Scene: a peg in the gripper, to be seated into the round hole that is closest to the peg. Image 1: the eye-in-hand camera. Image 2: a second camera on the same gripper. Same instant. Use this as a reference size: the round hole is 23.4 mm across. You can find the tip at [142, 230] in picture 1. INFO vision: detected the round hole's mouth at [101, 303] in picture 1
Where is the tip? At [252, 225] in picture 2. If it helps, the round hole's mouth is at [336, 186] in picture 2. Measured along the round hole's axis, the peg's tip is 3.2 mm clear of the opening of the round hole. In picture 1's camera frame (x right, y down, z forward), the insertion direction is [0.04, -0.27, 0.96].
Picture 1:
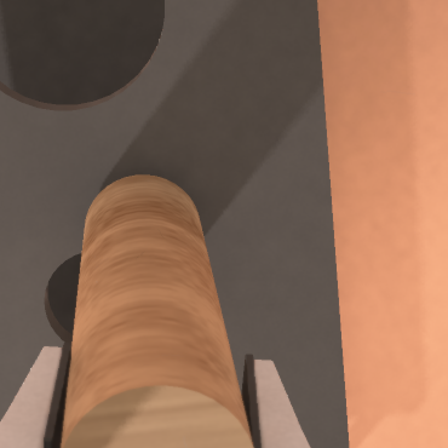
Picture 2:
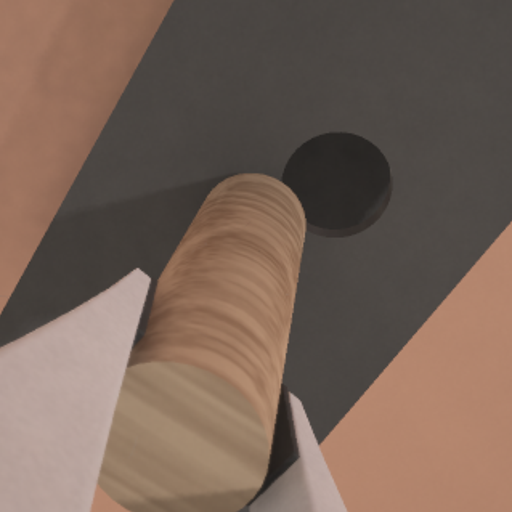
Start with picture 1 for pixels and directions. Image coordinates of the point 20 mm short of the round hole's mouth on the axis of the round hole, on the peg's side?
[92, 348]
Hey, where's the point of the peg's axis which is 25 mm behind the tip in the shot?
[145, 279]
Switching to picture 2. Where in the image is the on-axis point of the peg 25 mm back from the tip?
[237, 267]
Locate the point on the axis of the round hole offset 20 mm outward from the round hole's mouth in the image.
[340, 219]
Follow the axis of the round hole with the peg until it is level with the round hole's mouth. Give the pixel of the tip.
[253, 219]
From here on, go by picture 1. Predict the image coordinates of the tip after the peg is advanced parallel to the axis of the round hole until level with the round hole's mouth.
[143, 224]
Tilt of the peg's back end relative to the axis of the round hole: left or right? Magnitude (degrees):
4° right
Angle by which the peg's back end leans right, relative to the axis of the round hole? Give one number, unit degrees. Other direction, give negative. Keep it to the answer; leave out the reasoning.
4
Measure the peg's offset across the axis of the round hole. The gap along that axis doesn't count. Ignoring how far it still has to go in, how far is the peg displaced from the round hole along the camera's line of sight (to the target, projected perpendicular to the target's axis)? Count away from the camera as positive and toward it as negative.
-18.3 mm
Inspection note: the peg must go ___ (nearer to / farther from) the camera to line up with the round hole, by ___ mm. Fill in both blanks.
Farther from, 18.3 mm
